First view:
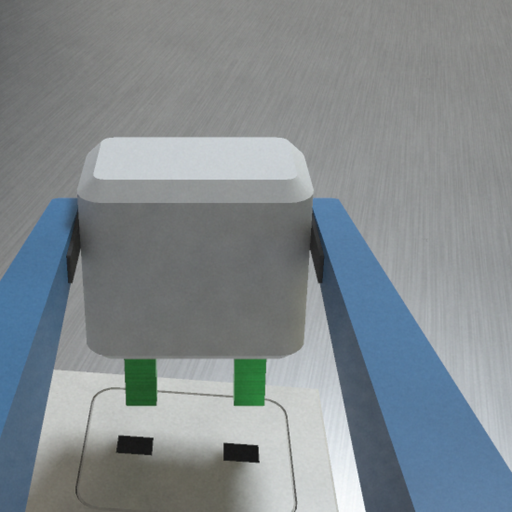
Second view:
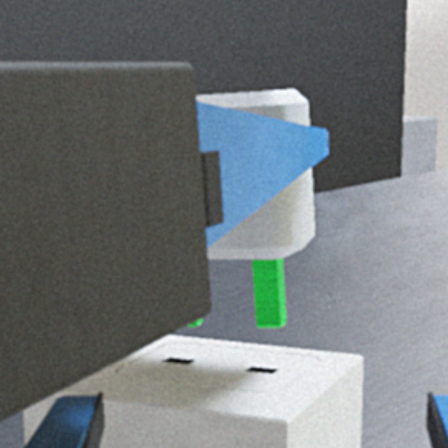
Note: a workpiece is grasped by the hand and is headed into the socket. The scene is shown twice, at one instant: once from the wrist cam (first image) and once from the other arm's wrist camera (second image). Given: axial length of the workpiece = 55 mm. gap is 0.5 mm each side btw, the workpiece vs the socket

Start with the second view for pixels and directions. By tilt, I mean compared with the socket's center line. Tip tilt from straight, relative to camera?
2° toward the camera.

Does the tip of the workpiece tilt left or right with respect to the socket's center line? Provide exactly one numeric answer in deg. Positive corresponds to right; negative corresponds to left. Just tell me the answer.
4

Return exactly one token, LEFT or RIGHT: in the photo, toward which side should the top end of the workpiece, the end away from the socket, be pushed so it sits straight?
RIGHT

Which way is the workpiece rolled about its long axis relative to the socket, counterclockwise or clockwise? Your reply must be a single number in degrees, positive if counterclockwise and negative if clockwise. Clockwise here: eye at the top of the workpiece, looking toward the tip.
1

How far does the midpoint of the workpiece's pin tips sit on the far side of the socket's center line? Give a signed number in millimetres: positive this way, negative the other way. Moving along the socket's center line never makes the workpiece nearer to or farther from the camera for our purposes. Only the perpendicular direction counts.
3.6

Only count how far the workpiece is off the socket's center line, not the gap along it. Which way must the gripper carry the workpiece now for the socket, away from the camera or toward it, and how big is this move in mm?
Toward the camera, 3.6 mm.

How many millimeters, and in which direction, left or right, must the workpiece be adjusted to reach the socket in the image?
2.3 mm, left

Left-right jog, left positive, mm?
2.3 mm

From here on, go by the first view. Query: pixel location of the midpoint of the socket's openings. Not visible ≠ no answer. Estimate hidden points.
(188, 448)

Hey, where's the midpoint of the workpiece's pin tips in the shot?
(195, 401)

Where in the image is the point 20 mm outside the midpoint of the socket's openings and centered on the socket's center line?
(195, 371)

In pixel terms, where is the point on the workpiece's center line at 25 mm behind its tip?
(195, 299)

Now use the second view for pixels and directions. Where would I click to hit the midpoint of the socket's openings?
(220, 365)

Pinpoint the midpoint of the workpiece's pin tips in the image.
(229, 325)

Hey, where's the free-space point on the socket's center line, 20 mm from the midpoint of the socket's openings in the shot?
(219, 284)

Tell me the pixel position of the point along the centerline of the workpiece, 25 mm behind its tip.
(222, 223)

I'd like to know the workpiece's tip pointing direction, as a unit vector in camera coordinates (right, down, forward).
[0.06, 0.98, 0.21]

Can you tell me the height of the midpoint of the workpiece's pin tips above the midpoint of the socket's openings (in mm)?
9.0

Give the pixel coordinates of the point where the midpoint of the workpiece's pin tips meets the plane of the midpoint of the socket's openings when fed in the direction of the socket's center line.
(229, 361)

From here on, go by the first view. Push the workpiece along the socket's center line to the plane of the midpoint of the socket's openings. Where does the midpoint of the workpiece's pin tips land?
(191, 434)
